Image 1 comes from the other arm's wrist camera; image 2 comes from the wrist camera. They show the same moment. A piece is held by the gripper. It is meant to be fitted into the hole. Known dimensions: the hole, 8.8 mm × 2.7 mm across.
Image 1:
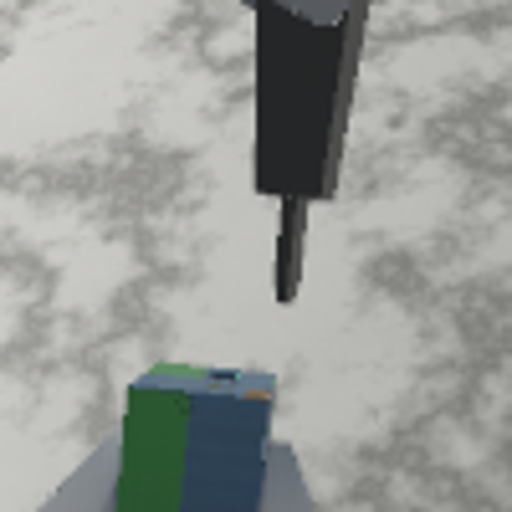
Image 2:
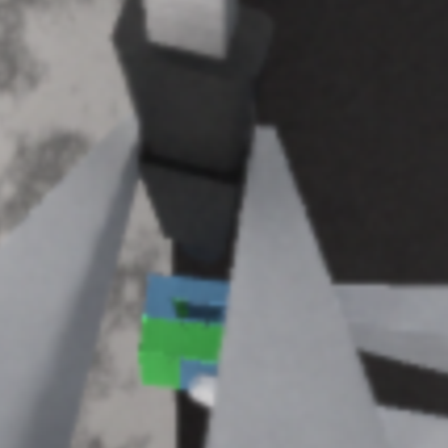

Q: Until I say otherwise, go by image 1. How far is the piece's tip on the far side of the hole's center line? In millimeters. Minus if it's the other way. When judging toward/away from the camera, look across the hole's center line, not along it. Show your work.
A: Image 1: leading end at (284, 303), hole at (224, 375)
Image 2: leading end at (202, 256), hole at (198, 310)
Let g be the gap along the axis, d the offset away from image 1's camera, and s the offset to the right in image 1
s ≈ 5.8 mm
In image 1 it looks 8.4 mm out along the axis: 1.0 g + 0.1 d = 8.4
In image 2 it looks 0.6 mm across the axis (right is positive): -1.0 d + 0.09 s = 0.6
Solving: g = 8.4 mm, d = -0.1 mm
Answer: -0.1
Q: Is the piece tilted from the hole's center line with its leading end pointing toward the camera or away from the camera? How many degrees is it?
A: toward, 1°
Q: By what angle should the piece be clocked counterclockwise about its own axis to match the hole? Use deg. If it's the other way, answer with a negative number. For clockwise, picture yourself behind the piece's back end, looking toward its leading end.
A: 10
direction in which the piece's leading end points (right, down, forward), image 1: [-0.10, 0.99, 0.13]
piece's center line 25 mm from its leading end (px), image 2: (199, 182)
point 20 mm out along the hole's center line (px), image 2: (198, 260)
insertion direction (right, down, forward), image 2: [-0.02, 0.50, 0.87]
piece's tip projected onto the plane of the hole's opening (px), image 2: (202, 277)
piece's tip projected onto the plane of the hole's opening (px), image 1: (276, 380)
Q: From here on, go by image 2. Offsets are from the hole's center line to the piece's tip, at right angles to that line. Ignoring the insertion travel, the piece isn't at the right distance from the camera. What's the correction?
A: Bring it closer to the camera.
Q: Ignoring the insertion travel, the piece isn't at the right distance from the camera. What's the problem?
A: It's too far from the camera.
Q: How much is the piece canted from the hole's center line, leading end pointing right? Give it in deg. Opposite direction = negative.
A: 1
